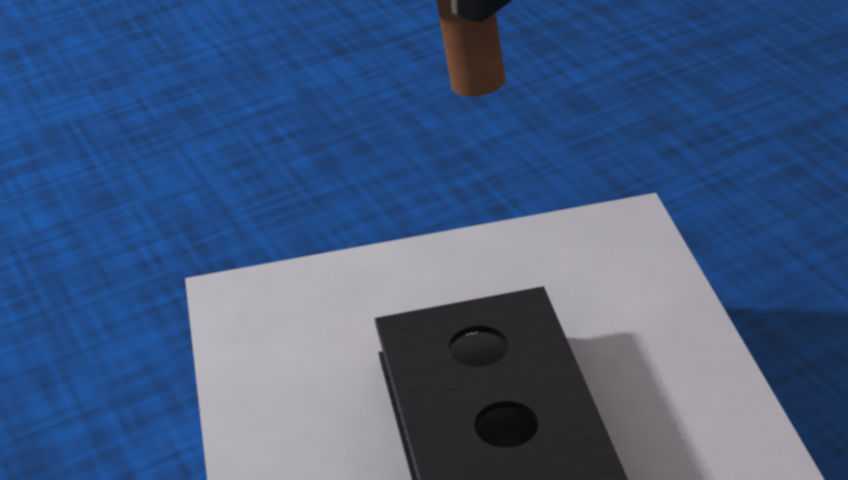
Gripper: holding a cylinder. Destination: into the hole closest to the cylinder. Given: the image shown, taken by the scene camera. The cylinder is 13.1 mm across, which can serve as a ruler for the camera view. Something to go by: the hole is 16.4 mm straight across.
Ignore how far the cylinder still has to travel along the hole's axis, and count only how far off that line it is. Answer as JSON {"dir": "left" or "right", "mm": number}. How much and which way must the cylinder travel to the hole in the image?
{"dir": "left", "mm": 3.5}

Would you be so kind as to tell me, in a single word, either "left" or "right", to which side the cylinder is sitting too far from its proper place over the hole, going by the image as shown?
right

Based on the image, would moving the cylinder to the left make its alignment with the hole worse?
No

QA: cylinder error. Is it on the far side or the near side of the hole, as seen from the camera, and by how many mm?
Far side, 4.8 mm

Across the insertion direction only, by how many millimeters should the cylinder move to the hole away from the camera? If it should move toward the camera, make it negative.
-4.8 mm

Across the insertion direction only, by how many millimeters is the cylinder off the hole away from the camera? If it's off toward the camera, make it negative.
+4.8 mm

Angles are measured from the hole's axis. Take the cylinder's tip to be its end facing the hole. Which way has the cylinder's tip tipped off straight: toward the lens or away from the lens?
Toward the lens, by 3°.

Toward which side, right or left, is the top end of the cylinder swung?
left

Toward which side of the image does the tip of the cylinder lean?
Right

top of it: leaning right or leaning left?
left
